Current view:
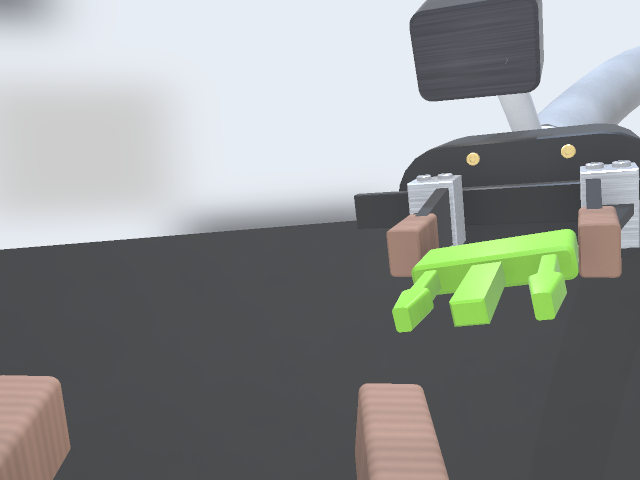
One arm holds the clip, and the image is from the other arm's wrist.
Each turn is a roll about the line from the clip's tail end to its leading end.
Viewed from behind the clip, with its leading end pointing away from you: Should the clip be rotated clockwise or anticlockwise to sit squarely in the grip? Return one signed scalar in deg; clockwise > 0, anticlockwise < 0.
-8

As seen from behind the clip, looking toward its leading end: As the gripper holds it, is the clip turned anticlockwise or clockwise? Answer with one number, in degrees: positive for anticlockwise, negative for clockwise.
-8

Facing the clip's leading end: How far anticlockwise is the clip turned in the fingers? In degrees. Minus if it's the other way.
8

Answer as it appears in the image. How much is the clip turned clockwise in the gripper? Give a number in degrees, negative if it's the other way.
-8
